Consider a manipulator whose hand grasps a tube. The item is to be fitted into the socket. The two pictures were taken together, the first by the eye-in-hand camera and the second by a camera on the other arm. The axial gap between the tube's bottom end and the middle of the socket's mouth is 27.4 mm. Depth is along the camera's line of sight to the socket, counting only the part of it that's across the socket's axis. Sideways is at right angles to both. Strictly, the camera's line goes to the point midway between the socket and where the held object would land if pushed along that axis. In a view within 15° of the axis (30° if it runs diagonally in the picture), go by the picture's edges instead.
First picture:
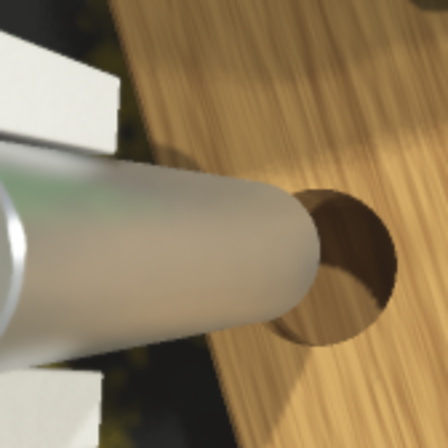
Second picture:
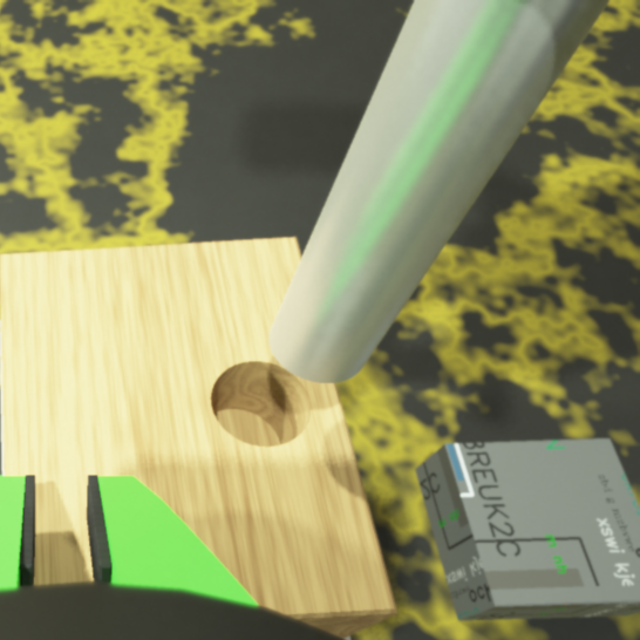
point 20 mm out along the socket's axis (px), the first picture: [292, 257]
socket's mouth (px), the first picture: [316, 267]
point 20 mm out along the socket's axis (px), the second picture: [283, 358]
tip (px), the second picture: [317, 344]

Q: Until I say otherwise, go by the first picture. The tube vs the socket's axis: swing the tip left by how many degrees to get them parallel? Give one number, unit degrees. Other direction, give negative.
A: 0.5
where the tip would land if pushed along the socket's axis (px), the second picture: [280, 407]
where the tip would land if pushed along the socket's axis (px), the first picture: [285, 266]

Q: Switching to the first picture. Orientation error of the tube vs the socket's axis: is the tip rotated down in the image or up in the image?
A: up

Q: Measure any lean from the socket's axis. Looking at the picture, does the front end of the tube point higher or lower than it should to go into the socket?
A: higher
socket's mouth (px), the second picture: [260, 402]
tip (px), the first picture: [248, 252]
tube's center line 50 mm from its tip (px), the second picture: [437, 126]
